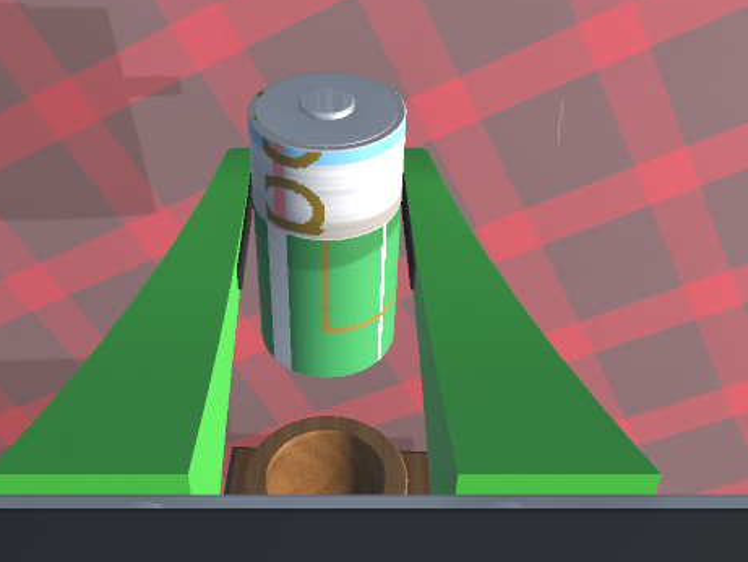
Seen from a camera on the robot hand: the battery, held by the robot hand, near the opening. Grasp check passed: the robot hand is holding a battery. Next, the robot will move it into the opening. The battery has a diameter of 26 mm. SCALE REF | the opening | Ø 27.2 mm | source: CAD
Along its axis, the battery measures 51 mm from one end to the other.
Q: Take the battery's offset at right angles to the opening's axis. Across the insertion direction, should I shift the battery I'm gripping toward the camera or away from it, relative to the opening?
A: I should shift it away from the camera.
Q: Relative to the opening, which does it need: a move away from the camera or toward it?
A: away
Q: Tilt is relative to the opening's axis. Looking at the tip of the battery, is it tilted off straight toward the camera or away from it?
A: Away
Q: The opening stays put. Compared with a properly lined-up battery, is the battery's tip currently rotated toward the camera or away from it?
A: The tip is rotated 3° away from the camera.
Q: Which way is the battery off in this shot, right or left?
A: It's off to the right.
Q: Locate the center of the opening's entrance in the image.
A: [325, 476]
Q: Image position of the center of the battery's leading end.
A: [327, 328]
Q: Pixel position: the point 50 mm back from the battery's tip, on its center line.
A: [326, 107]
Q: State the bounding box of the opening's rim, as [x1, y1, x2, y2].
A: [265, 430, 385, 528]
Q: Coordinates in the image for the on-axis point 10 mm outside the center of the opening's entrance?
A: [324, 445]
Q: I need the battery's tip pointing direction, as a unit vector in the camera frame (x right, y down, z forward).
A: [0.00, 0.83, 0.56]
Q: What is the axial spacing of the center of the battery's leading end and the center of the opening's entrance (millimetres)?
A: 45 mm
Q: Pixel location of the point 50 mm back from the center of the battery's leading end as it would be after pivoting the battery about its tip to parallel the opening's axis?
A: [322, 98]
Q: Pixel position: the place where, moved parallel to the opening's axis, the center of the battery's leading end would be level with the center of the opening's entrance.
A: [331, 482]
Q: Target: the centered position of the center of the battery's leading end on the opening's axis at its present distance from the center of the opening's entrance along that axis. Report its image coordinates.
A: [321, 322]
